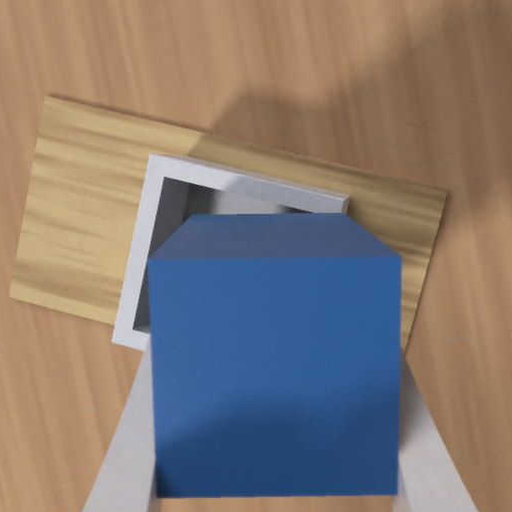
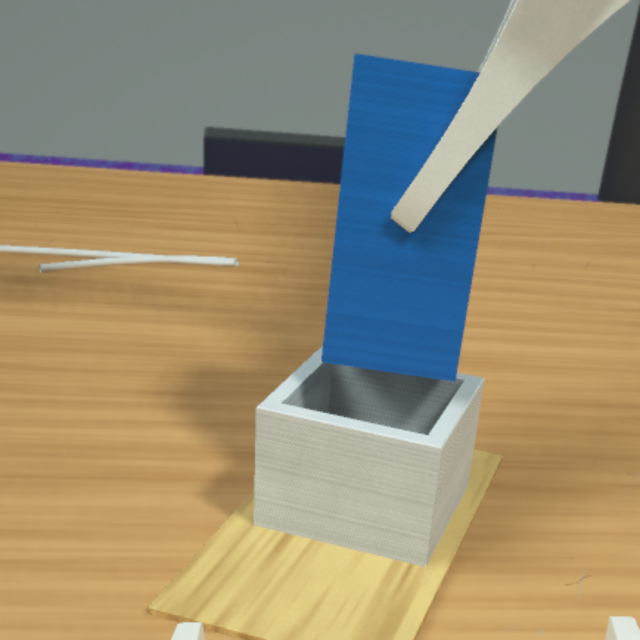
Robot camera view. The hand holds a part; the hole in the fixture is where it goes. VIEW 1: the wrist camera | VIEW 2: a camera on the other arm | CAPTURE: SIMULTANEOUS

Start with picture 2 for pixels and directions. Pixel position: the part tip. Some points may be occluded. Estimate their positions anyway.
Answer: [390, 357]

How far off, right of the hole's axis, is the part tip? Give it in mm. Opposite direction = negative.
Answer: +3.1

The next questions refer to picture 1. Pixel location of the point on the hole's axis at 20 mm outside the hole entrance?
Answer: [206, 284]

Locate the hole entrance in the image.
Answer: [223, 273]

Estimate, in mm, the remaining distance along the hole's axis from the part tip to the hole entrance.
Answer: 5.6 mm

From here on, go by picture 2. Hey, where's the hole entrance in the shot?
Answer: [376, 391]

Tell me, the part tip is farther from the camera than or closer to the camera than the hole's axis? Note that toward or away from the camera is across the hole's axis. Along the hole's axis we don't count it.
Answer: Farther

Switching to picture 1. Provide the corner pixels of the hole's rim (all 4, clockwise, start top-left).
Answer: [164, 176], [321, 214], [283, 370], [132, 329]

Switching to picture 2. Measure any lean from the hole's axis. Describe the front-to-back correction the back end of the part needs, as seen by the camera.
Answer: Leaning toward the camera

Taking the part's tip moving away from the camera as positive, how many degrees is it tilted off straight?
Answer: -9.0°

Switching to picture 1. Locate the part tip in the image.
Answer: [268, 288]

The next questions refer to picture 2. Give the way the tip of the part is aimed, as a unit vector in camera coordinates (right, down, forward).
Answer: [-0.14, 0.90, 0.42]

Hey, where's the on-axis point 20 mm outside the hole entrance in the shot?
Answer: [383, 323]

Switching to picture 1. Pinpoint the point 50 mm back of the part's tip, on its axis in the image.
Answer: [272, 337]

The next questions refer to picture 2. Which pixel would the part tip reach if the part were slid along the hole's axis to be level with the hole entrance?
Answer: [389, 375]

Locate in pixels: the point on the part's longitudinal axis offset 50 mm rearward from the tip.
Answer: [416, 174]

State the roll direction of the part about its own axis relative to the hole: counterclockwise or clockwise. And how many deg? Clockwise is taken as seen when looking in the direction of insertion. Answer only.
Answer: Counterclockwise, 13.7°

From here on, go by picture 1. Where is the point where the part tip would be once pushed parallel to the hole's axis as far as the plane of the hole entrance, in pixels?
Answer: [271, 284]
